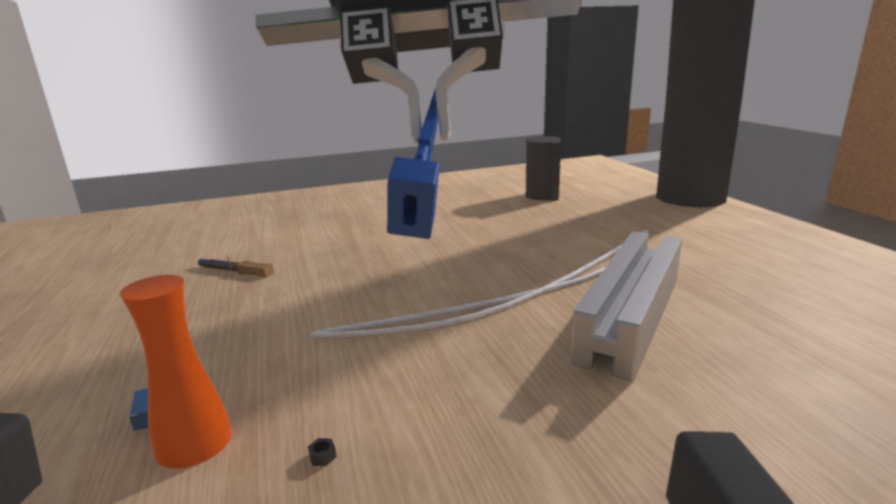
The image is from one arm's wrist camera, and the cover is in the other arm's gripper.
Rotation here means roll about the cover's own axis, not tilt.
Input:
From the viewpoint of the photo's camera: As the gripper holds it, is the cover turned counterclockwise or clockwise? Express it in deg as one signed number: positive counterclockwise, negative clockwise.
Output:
-9
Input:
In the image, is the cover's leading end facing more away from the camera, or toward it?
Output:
Toward
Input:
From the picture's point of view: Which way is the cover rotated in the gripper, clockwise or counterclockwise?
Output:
Clockwise
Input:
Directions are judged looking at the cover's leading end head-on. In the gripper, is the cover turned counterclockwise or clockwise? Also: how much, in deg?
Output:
9° clockwise
